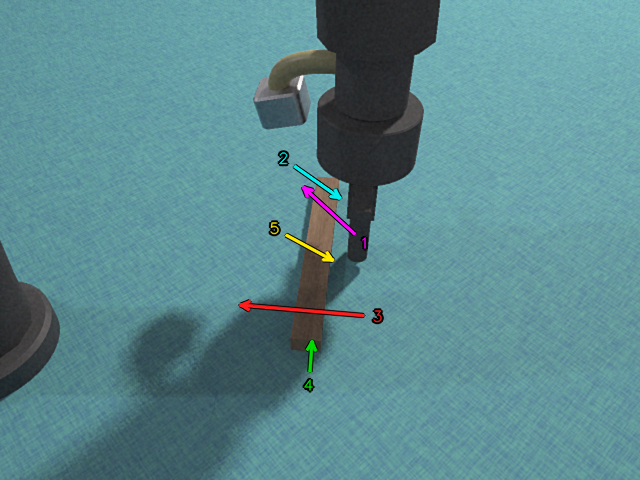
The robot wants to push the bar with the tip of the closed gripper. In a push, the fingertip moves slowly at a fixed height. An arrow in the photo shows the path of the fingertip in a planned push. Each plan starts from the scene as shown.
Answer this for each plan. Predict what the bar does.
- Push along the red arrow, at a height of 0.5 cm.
It slides, and turns clockwise by about 35° (seen from above).
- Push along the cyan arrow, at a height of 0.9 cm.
It slides, and turns clockwise by about 15° (seen from above).
